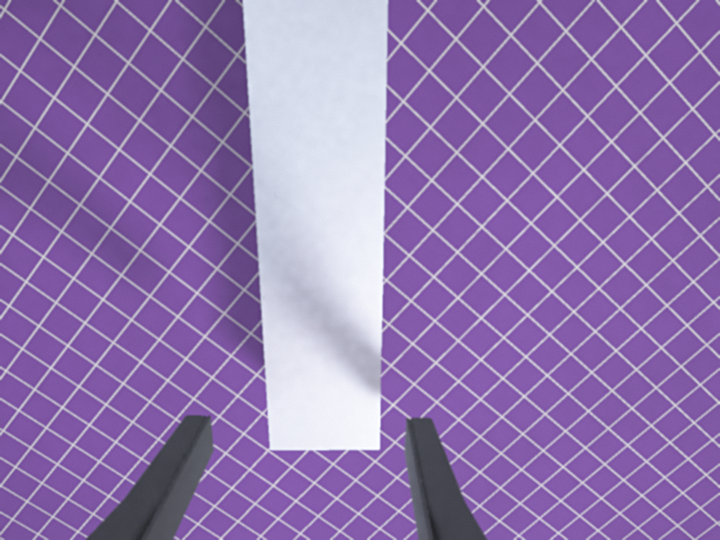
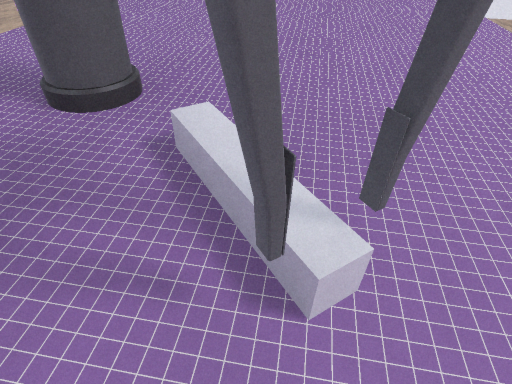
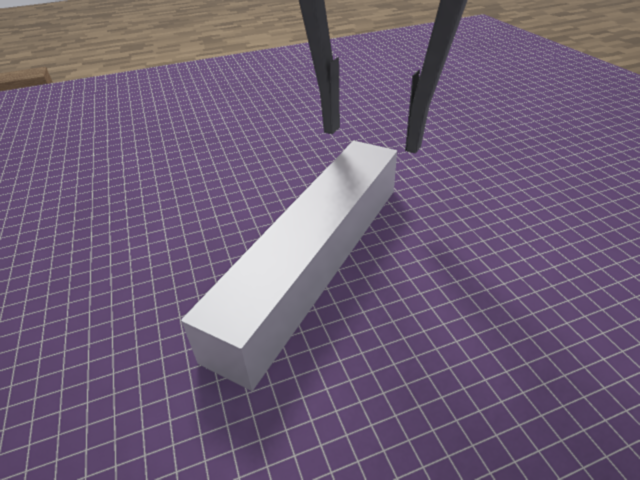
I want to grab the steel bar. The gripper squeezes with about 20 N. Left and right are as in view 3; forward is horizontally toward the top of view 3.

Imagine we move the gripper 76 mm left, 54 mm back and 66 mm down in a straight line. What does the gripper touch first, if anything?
The steel bar
